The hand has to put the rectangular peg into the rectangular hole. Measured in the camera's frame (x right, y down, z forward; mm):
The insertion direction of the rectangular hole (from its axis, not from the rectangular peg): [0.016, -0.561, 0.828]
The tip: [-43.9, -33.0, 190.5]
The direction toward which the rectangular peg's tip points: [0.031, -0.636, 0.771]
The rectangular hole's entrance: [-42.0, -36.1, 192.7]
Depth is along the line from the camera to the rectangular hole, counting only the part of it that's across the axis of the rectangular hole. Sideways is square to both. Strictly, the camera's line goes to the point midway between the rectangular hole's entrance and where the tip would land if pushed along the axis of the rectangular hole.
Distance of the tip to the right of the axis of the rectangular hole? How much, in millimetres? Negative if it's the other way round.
-0.9
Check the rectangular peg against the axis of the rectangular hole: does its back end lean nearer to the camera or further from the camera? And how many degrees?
Further, 5°
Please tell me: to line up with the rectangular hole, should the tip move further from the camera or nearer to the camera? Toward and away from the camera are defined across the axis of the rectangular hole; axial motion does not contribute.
Nearer
